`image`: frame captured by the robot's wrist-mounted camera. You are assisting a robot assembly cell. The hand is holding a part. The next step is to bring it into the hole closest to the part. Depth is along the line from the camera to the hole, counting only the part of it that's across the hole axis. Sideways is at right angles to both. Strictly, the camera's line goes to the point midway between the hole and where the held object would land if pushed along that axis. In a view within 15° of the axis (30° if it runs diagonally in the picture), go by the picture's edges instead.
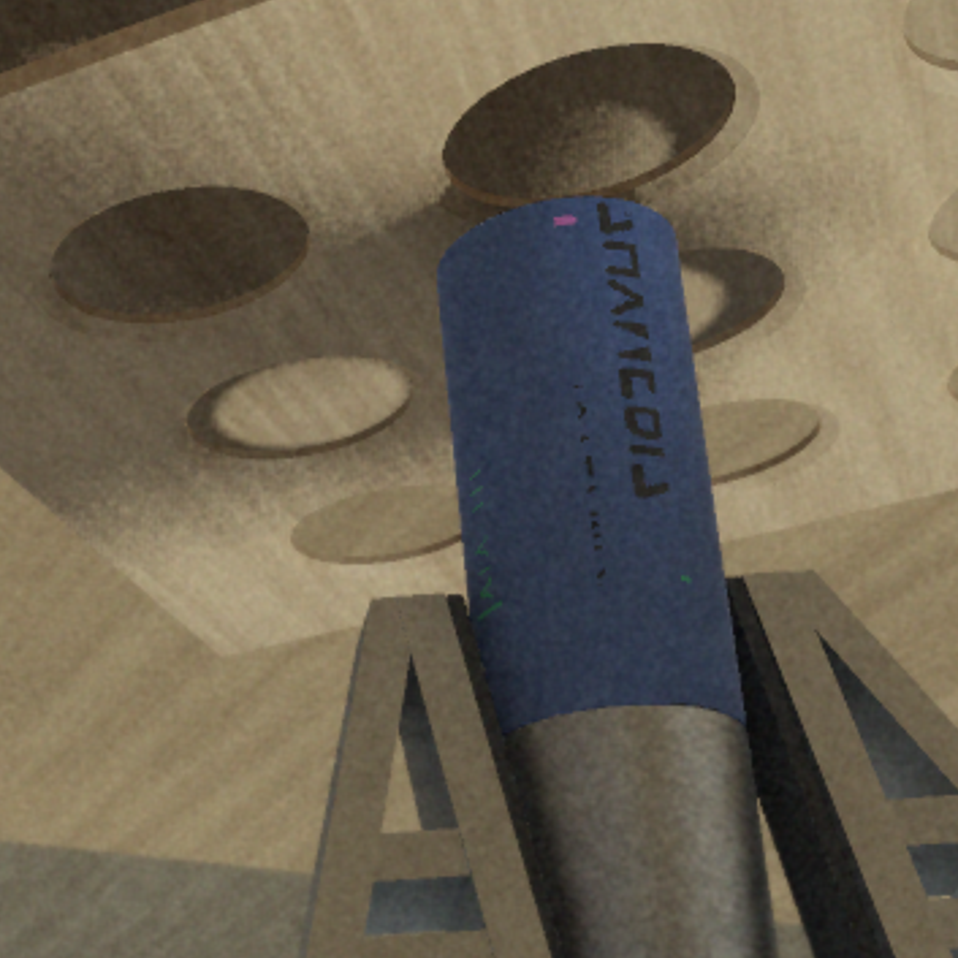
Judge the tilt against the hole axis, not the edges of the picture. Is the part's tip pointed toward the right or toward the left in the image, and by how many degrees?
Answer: Toward the right, 3°
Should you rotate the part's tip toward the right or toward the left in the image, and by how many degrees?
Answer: Toward the left, 3°
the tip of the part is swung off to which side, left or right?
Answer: right
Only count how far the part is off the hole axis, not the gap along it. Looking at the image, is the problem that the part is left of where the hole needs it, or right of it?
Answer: It's left of it.
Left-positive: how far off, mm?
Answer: 3.2 mm
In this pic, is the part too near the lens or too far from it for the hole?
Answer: Too far
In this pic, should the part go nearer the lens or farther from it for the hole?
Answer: Nearer
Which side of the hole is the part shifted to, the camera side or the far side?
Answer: The far side, 7.5 mm.
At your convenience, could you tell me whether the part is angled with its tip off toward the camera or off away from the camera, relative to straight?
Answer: Away
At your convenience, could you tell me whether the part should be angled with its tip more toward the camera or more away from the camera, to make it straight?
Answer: Toward
